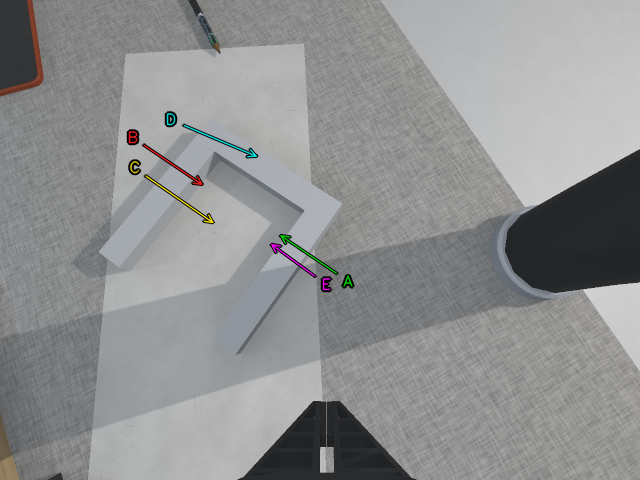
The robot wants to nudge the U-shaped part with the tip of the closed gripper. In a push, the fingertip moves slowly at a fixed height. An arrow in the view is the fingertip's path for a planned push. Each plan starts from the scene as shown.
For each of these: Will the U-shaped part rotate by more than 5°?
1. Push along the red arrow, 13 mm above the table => No
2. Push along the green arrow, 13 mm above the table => No
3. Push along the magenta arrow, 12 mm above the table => No
